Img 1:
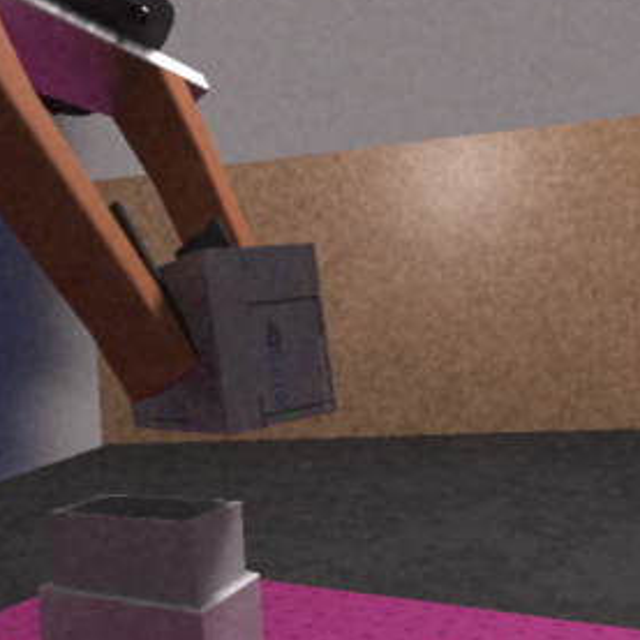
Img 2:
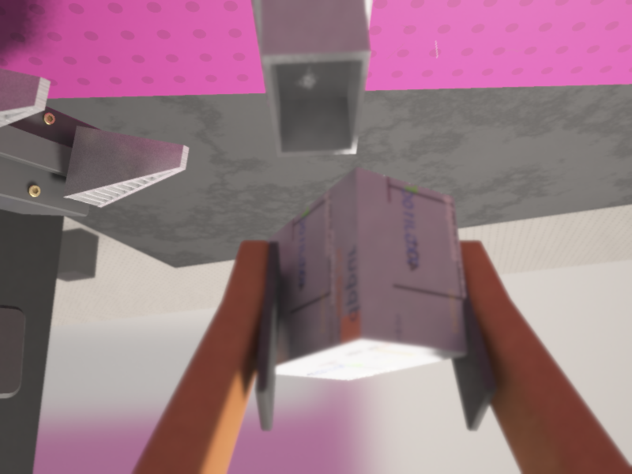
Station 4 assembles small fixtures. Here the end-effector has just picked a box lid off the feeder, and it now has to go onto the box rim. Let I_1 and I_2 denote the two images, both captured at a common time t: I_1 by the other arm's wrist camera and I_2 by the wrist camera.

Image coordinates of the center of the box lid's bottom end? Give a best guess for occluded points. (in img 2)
[350, 220]
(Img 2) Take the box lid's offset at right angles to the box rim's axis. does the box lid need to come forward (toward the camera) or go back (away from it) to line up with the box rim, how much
forward, 18 mm
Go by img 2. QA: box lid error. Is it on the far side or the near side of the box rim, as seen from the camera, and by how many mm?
Far side, 18 mm
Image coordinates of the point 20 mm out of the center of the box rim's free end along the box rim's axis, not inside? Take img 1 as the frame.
[138, 412]
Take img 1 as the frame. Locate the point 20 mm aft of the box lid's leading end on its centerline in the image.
[213, 324]
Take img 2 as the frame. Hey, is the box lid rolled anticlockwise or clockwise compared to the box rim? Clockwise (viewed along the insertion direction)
clockwise
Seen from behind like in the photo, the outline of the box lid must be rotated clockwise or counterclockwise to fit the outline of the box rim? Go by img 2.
counterclockwise
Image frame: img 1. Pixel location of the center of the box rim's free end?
[144, 506]
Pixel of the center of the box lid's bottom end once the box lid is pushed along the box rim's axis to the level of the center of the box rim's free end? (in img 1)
[232, 504]
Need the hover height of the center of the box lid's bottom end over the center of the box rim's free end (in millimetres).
18
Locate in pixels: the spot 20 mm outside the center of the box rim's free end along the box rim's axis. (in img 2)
[322, 201]
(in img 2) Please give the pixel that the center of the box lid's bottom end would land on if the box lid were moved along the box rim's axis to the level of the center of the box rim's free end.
[344, 152]
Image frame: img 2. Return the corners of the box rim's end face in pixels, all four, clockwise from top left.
[261, 55], [371, 51], [355, 153], [277, 157]
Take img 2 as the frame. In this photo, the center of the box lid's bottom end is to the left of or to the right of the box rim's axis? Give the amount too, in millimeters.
6 mm right
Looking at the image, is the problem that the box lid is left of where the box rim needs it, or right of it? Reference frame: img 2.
It's right of it.
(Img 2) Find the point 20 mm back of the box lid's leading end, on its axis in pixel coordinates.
[352, 305]
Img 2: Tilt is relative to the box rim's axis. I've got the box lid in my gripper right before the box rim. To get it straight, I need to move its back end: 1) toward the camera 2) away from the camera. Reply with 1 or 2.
2
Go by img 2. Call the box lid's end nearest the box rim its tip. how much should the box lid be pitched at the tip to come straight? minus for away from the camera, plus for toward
+4°
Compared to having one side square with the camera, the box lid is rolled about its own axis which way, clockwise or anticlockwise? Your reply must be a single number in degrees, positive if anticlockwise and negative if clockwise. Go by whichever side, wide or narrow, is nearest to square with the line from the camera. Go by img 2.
-33
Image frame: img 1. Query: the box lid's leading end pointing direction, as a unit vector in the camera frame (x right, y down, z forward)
[0.14, 0.99, 0.04]
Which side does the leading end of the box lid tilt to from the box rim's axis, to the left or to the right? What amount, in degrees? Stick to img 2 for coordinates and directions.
3 deg right
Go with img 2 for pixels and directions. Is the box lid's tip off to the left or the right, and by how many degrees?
The right, 3°
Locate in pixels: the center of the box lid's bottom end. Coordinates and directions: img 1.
[227, 420]
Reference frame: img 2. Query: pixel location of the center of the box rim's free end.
[316, 112]
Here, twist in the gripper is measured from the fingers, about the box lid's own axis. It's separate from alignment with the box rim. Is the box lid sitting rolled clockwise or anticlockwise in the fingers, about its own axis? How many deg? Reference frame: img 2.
29 deg clockwise
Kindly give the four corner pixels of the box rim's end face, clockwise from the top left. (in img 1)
[48, 512], [105, 493], [241, 501], [192, 523]
